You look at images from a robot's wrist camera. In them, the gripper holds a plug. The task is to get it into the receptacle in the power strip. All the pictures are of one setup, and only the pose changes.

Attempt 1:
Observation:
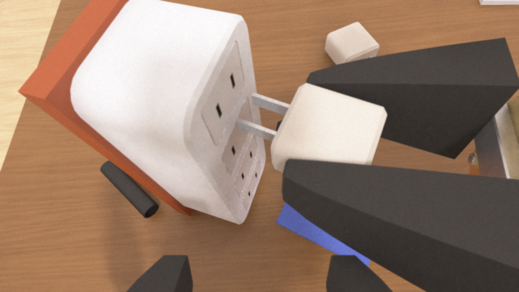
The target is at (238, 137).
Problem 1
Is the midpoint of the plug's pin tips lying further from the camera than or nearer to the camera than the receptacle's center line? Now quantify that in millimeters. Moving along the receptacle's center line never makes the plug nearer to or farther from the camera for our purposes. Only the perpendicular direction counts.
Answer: 10.9 mm nearer
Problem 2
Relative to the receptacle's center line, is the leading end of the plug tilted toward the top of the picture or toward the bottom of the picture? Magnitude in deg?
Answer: 5° up

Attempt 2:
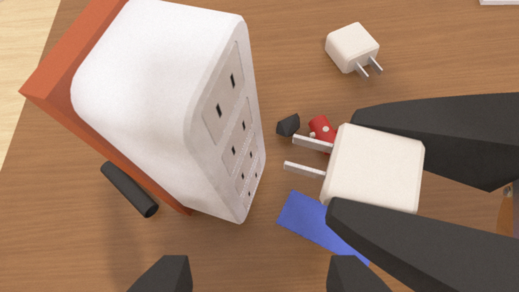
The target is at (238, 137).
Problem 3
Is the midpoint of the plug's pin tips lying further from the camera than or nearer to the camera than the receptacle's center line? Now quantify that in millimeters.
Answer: 0.0 mm
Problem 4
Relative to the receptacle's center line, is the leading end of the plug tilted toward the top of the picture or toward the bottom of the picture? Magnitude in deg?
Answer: 0°

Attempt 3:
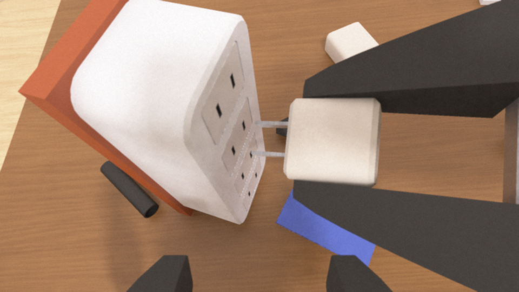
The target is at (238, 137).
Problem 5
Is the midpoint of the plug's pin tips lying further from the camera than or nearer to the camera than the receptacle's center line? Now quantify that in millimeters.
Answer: 1.2 mm further
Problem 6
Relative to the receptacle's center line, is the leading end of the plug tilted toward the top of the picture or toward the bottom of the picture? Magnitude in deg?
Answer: 11° down

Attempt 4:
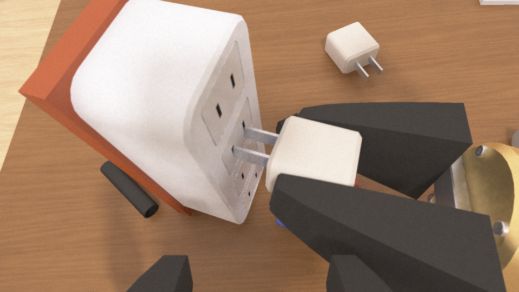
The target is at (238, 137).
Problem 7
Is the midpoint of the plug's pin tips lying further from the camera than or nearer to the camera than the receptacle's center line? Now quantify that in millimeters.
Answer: 1.3 mm further
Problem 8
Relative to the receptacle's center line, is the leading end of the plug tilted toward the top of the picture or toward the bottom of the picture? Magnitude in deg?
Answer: 0°

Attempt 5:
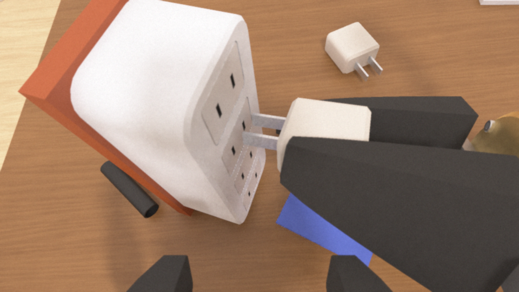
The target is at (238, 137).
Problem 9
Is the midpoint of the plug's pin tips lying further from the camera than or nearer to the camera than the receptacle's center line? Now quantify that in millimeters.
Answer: 2.0 mm further
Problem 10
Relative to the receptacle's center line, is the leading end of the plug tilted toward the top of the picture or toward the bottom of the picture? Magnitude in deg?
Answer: 5° down

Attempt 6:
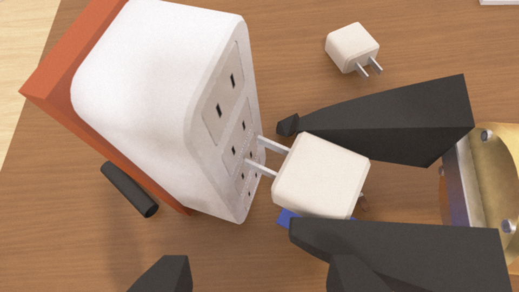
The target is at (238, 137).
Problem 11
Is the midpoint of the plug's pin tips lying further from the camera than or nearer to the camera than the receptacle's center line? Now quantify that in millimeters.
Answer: 8.3 mm further
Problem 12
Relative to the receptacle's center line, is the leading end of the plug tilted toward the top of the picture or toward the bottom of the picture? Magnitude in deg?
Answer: 9° up

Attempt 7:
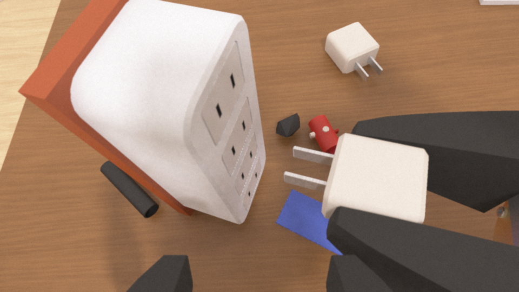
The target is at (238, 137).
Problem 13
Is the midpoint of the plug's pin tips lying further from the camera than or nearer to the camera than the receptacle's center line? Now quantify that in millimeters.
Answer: 1.3 mm nearer
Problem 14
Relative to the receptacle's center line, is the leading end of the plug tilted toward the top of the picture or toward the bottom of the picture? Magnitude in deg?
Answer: 2° down
